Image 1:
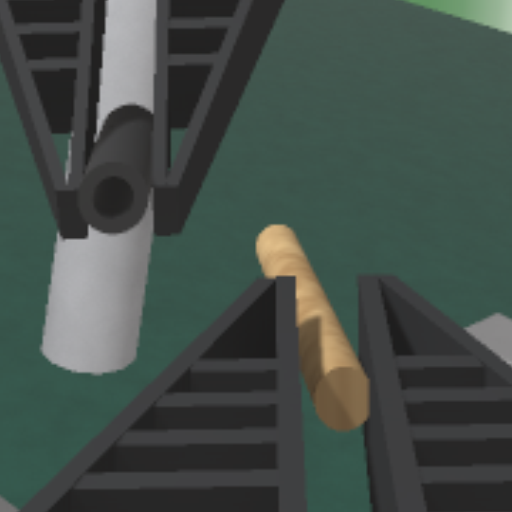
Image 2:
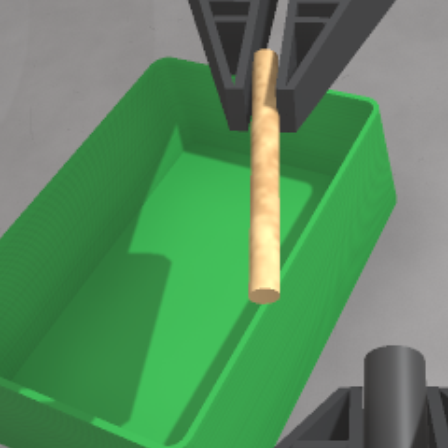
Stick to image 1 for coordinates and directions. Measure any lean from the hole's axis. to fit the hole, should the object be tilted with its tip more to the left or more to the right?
right

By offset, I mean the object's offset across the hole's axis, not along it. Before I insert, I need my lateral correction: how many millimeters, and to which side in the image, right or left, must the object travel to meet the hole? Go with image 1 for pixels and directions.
19 mm, left

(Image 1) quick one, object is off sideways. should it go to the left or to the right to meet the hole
to the left

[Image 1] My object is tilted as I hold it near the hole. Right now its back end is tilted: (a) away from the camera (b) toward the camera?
b
